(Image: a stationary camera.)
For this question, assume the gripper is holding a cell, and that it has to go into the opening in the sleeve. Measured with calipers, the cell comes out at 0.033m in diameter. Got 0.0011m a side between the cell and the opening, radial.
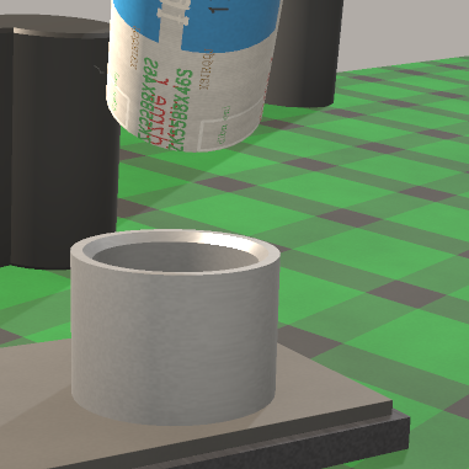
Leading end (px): x=185, y=101
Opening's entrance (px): x=176, y=250
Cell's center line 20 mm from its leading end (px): x=194, y=22
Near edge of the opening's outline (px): x=176, y=269
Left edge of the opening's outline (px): x=92, y=248
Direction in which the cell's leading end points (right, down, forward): [-0.18, 0.66, 0.73]
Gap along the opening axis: 30.8 mm
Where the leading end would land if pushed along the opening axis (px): x=183, y=243
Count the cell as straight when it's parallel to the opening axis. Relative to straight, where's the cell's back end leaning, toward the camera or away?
It's leaning toward the camera.
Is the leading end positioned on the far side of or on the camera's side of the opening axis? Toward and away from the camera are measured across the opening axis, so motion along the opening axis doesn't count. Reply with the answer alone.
Far side
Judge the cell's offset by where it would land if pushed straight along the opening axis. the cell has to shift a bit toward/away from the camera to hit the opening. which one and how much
toward, 6.7 mm
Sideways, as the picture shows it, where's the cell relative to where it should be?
Too far right
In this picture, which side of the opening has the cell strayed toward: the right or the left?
It has strayed toward the right.
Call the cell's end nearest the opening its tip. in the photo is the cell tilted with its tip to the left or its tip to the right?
left
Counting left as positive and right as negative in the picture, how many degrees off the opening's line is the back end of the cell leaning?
-5°
